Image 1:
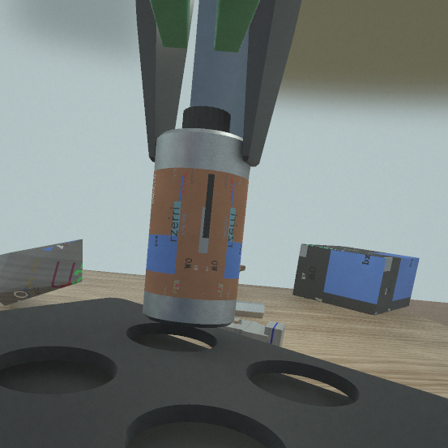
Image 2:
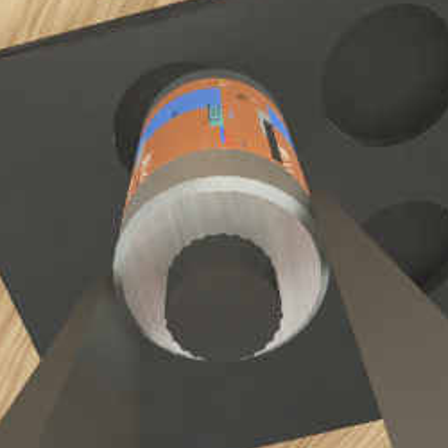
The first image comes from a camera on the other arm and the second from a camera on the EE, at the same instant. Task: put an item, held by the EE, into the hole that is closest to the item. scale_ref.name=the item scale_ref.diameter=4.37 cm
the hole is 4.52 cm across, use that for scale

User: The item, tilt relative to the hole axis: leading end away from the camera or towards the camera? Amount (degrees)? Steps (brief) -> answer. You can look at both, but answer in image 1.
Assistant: If it were straight, the item would be seen about 75° from end-on
It's seen about 81° from end-on
Its rear end leans 81 - 75 = 6° away from the camera, so its leading end points towards the camera
Final answer: towards, 6°

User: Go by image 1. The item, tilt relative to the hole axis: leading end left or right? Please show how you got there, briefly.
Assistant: Leading end at x=188, y=319
50 mm back along its center line: x=198, y=213
If it were straight, that would be at x=201, y=213
The difference has a component of 3.2 px left
At about 2.17 px/mm, that's 3.2 / 2.17 = 1.5 mm
Its rear end leans asin(1.5 / 50) = 2° that way, so its leading end points right
Final answer: right

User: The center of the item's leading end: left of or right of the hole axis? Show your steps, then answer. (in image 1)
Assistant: Leading end at x=188, y=319, hole at x=172, y=335
Gap along the axis ≈ 10.6 mm
Pushed straight in, it lands at x=185, y=340
Its miss has a component of 14.0 px right
Scale that way ≈ 2.05 px/mm
Offset = 14.0 / 2.05 = 6.8 mm
Final answer: right

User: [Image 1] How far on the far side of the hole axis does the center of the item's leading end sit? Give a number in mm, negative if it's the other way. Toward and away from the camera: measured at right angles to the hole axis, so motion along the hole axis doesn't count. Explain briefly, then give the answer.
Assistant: Image 1: leading end at x=188, y=319, hole at x=172, y=335
Image 2: leading end at x=213, y=139, hole at x=183, y=133
Let g be the gap along the axis, d the offset away from image 1's camera, and s the offset to the right in image 1
s ≈ 6.8 mm
In image 1 it looks 8.5 mm out along the axis: 0.96 g + 0.29 d = 8.5
In image 2 it looks 3.6 mm out along the axis: 0.37 g - 0.72 d - 0.59 s = 3.6
Solving: g = 10.4 mm, d = -5.2 mm
Final answer: -5.2

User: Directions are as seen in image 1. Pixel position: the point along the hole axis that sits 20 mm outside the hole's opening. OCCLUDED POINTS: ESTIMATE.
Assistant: x=176, y=296

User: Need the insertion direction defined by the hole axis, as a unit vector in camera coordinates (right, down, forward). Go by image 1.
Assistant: [-0.12, 0.97, 0.19]

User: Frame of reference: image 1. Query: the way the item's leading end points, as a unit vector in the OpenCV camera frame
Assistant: [-0.09, 0.99, 0.09]

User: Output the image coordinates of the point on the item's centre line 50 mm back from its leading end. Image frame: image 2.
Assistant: x=217, y=210

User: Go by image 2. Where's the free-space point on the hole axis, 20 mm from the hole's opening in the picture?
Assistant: x=188, y=158

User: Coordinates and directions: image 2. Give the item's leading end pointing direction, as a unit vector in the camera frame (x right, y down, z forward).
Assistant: [0.00, -0.52, 0.85]

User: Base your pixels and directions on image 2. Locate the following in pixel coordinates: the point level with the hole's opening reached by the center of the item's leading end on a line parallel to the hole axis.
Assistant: x=210, y=126
